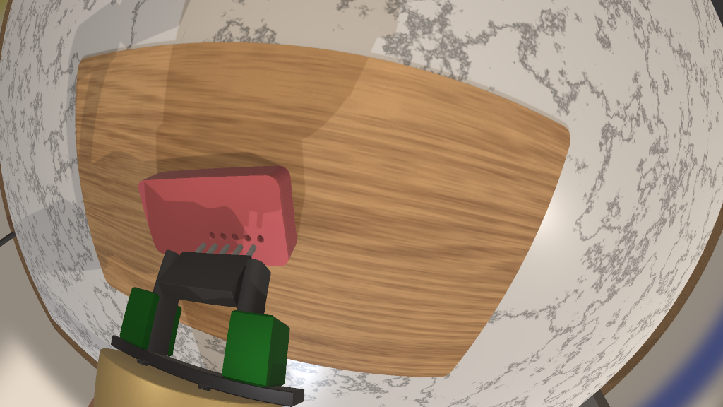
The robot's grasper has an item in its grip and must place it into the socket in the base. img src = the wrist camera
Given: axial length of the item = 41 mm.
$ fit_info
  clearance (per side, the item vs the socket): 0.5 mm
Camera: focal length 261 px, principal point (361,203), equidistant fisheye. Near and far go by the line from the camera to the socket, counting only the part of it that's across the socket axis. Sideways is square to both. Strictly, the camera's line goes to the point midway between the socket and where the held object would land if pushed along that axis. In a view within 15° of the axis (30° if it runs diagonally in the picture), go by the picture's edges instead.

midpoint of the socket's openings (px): (234,237)
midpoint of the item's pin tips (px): (227,246)
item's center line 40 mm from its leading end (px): (194,294)
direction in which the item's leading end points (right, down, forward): [-0.03, -0.39, 0.92]
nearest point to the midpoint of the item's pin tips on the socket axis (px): (229,243)
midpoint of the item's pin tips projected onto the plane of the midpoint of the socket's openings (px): (233,239)
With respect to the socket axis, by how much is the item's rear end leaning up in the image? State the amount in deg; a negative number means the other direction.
-3
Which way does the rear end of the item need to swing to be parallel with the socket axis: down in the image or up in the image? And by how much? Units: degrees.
up, 3 degrees
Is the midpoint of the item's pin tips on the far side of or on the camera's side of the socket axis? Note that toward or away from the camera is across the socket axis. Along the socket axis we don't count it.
far side
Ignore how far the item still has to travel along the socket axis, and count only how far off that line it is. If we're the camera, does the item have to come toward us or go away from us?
toward us
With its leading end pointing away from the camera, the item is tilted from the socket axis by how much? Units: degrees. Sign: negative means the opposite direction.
2
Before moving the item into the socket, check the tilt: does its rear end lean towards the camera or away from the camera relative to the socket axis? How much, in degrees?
towards, 2 degrees
